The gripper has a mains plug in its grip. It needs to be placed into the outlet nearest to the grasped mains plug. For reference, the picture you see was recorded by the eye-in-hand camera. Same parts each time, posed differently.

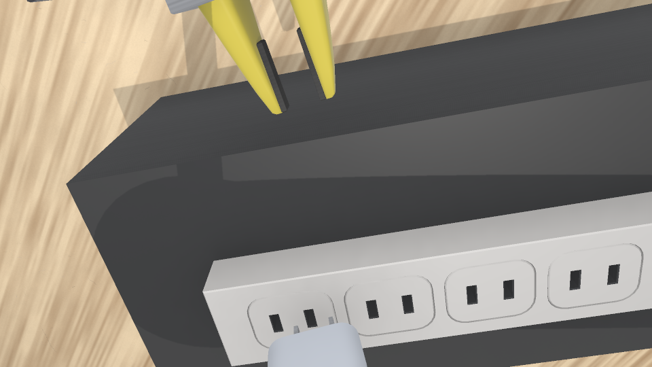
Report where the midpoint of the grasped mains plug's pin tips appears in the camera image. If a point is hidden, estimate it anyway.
(315, 327)

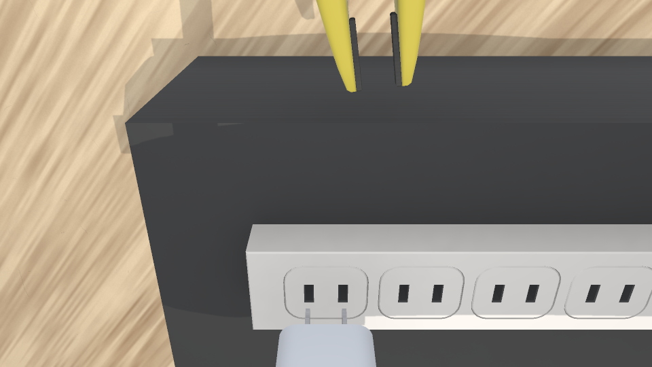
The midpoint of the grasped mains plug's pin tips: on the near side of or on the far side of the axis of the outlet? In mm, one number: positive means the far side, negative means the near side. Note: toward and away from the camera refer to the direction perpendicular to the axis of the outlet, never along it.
0.0
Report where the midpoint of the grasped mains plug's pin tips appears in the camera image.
(325, 314)
